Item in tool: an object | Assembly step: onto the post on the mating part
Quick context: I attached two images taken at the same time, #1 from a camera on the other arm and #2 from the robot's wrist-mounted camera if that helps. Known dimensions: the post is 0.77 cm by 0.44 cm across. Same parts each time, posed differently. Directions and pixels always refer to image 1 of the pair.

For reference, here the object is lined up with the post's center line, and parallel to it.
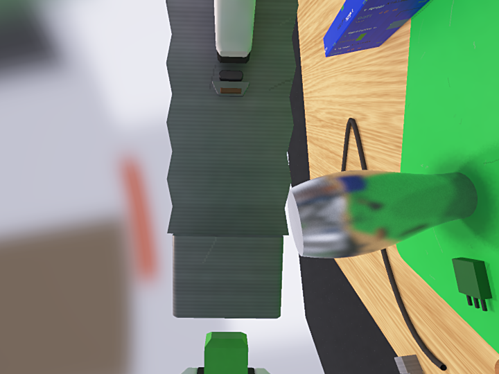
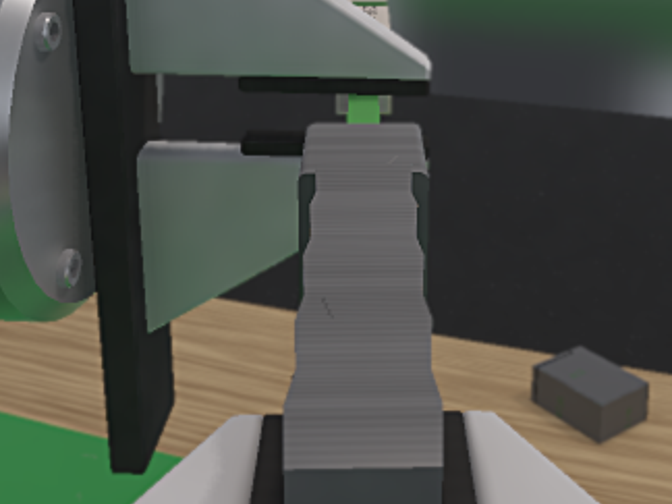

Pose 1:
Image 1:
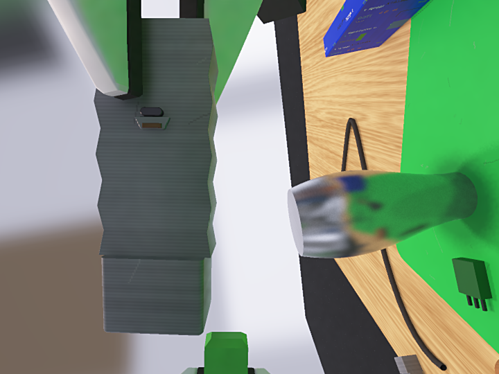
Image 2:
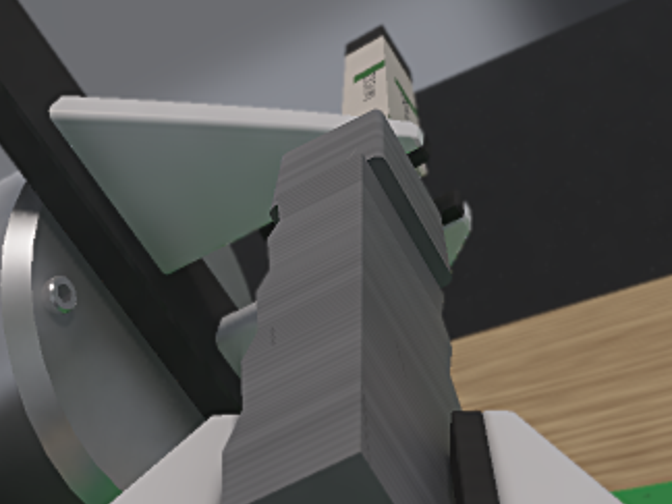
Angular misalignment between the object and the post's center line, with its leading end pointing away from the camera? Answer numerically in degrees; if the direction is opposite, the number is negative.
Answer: 0
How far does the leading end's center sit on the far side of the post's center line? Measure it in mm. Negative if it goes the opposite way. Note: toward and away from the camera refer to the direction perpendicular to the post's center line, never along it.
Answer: 4.6
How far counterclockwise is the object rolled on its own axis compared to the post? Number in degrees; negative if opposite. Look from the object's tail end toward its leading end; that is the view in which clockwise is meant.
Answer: -3
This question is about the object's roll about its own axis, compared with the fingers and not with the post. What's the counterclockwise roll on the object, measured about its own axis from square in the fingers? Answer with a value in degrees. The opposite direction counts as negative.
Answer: 28
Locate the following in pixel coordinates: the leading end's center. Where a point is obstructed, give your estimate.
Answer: (163, 314)

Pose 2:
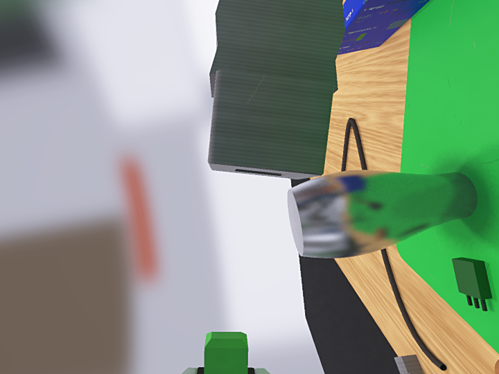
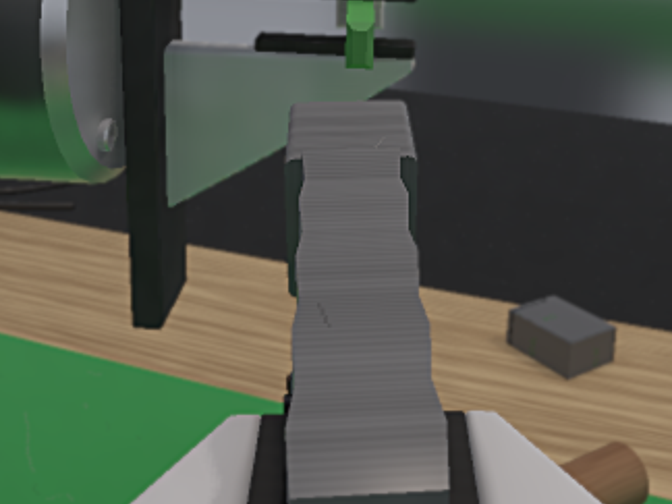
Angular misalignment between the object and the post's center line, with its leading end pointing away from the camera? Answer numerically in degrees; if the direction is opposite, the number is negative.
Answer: -3
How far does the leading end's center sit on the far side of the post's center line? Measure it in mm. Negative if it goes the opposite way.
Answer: -0.8
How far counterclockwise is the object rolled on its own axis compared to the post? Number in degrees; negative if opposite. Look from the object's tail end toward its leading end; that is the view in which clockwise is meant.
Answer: 2
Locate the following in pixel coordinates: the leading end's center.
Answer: (259, 172)

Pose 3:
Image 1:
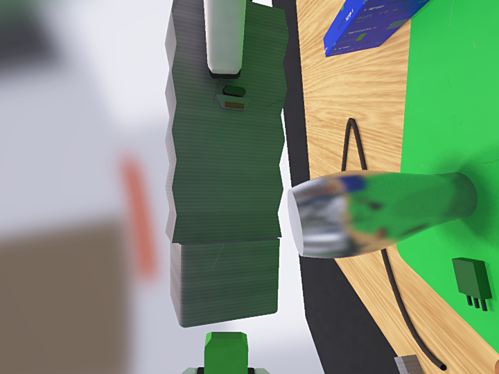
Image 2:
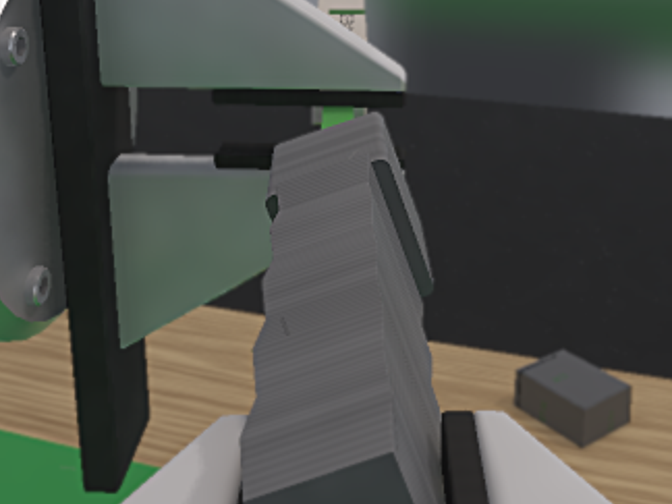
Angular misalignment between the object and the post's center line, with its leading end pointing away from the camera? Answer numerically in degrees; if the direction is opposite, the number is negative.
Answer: -1
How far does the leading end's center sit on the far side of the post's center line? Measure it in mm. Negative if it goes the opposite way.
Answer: 1.5
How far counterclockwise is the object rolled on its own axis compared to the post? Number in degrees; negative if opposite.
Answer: 19
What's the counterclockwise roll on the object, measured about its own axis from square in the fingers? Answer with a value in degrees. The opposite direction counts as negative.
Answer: 19
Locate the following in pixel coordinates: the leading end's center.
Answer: (220, 303)
